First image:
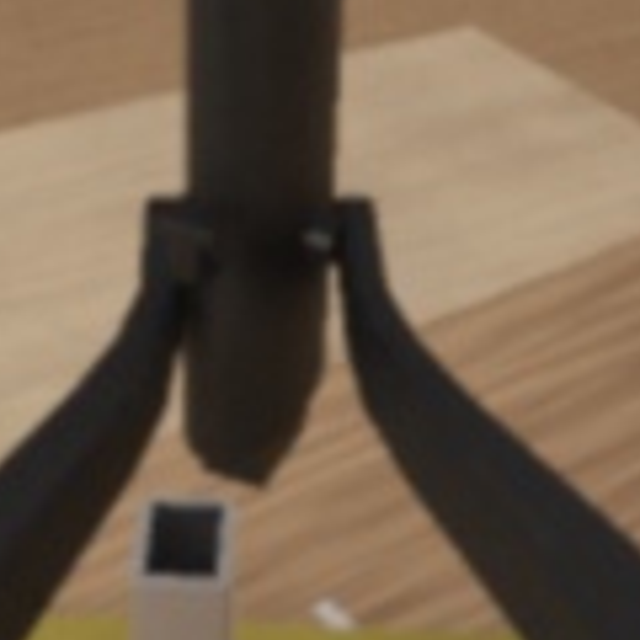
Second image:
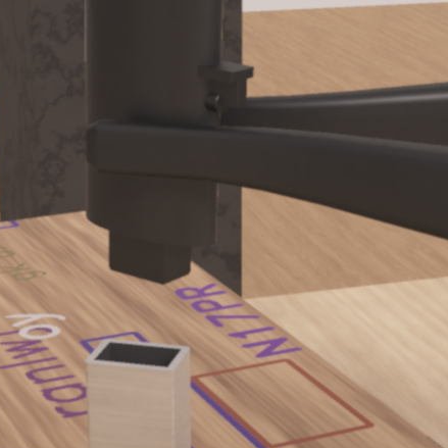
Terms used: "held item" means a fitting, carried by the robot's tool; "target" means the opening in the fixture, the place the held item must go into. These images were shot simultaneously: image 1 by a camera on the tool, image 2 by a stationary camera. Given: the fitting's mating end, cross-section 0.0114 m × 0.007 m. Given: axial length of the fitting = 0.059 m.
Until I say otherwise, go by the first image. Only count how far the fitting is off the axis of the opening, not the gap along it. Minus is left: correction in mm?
-7 mm

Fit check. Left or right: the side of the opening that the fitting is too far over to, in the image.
Right

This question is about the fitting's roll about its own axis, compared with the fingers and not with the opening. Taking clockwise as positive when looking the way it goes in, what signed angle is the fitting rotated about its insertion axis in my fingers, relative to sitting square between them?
25°

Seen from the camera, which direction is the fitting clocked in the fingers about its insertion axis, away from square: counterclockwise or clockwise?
clockwise

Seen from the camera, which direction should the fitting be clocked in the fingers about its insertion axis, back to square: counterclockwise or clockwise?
counterclockwise

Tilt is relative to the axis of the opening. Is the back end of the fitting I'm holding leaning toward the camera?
Yes.

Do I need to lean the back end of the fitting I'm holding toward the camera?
No.

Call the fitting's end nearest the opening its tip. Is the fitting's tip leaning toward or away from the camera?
It's leaning away from the camera.

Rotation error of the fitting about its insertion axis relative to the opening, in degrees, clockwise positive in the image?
+22

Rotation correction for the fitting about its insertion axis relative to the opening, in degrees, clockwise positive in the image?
-22

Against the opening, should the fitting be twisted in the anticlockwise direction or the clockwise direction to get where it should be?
anticlockwise
